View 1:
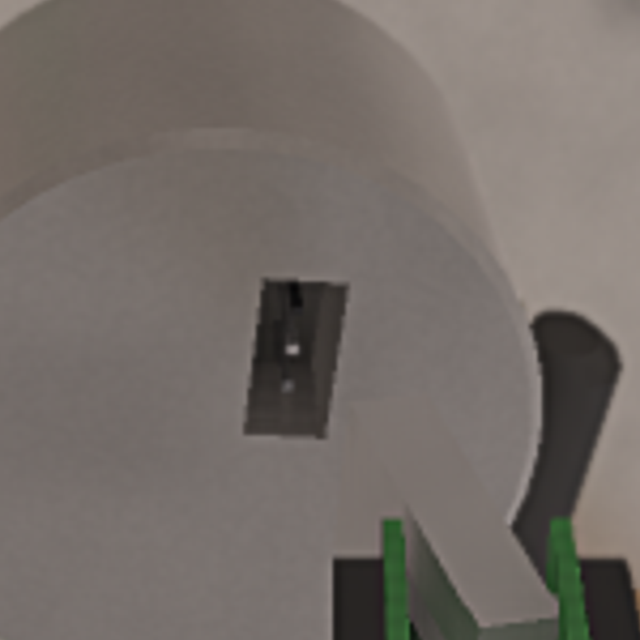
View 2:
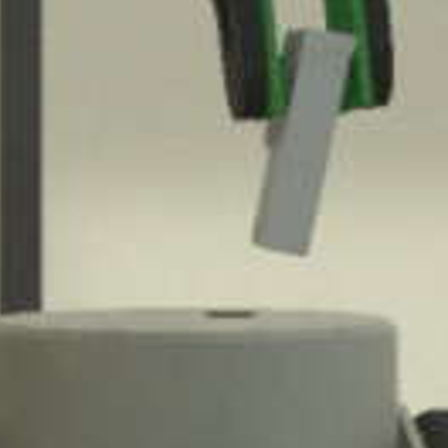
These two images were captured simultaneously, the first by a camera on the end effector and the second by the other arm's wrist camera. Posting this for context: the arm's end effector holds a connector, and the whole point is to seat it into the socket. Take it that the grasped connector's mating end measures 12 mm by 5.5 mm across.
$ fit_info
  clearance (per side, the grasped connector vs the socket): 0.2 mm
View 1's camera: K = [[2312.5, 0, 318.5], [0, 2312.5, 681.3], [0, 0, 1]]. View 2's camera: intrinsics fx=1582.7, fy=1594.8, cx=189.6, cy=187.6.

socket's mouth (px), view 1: [294, 360]
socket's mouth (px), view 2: [230, 314]
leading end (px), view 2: [277, 250]
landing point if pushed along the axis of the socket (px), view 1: [364, 409]
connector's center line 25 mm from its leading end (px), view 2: [321, 39]
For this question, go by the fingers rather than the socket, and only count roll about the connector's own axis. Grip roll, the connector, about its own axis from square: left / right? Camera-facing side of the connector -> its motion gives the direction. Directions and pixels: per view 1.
right
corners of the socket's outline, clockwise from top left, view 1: [262, 278], [349, 284], [325, 438], [242, 434]
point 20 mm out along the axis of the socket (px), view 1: [324, 524]
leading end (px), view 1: [378, 468]
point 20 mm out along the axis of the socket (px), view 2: [229, 145]
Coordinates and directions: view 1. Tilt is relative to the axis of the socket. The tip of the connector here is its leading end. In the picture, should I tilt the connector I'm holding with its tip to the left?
No
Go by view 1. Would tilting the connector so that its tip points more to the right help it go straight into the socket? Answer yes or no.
yes
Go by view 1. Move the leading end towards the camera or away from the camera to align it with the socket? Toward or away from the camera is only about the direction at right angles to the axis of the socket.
towards
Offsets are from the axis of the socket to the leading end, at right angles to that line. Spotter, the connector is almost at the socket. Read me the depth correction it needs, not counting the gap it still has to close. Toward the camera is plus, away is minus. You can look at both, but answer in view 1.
+5.1 mm
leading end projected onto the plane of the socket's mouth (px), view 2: [278, 316]
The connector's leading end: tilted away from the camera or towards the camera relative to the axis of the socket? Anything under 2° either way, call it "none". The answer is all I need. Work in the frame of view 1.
towards
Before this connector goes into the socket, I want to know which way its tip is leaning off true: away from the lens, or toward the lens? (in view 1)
Toward the lens
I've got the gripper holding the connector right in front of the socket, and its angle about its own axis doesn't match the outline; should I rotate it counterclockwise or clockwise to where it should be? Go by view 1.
Rotate it 3° clockwise.
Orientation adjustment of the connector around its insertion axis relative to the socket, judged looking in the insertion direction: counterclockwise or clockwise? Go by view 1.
clockwise
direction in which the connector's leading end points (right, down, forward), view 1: [-0.30, -0.63, 0.71]
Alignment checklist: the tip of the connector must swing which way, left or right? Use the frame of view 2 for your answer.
right
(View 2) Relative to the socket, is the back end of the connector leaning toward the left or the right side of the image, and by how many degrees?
Toward the right side, 12 degrees
